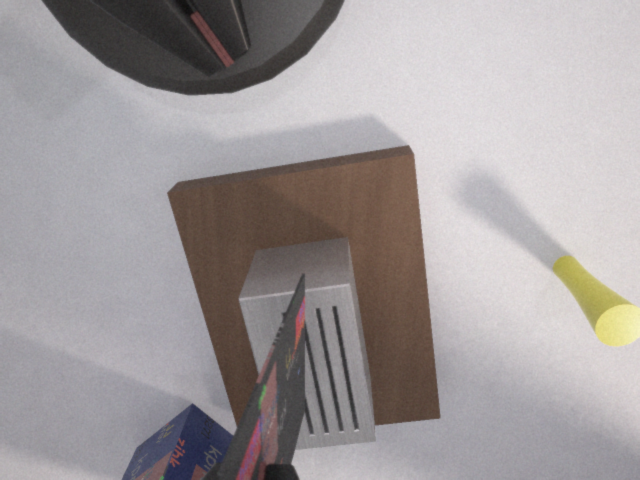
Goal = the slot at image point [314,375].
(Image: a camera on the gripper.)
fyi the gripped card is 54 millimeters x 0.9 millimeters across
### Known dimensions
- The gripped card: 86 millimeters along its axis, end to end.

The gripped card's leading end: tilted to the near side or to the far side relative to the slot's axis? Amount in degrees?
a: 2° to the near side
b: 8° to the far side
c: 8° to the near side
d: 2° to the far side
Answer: d

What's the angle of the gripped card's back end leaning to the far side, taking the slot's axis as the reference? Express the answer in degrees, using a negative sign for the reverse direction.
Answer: -2

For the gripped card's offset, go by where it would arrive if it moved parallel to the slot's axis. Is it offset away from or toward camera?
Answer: Toward

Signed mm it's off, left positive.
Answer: 4.7 mm

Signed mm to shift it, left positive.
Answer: -4.7 mm

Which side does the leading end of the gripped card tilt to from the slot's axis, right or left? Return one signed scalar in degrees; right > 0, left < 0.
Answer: 6

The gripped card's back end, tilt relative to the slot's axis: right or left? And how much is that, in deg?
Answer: left, 6°

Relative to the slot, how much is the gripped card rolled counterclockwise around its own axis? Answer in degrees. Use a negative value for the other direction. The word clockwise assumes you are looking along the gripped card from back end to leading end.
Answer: -10

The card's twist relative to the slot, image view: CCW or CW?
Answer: CW

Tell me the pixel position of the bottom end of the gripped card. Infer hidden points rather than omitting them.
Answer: (303, 345)

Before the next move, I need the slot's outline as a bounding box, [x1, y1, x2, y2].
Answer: [299, 313, 328, 432]

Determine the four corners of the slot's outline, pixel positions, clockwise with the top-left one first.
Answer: (299, 313), (303, 313), (328, 431), (324, 432)

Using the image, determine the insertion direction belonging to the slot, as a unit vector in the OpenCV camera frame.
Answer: [0.03, -0.39, 0.92]

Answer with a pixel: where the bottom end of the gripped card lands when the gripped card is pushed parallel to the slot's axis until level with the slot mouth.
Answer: (304, 340)

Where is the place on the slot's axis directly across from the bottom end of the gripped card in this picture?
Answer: (314, 381)
